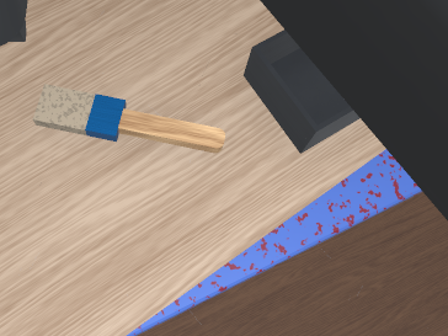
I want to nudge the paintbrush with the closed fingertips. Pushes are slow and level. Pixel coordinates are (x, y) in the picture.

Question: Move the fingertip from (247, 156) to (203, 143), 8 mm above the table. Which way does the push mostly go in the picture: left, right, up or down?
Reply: left

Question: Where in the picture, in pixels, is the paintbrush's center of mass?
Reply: (119, 120)

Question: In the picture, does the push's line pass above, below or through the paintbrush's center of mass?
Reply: Through it

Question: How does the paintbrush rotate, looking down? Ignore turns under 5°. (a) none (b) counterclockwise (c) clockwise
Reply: a
